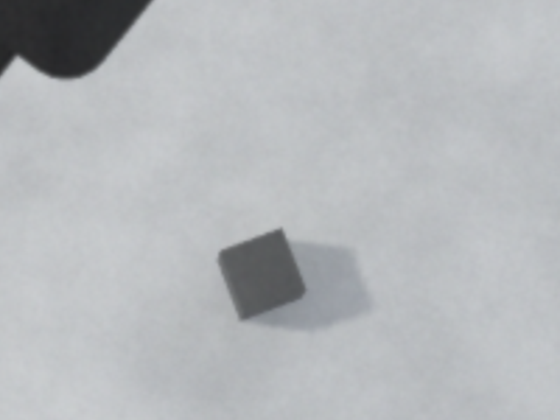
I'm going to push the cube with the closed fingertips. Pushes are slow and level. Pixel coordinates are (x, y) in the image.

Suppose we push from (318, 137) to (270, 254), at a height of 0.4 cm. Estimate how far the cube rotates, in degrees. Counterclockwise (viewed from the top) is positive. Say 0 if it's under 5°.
0
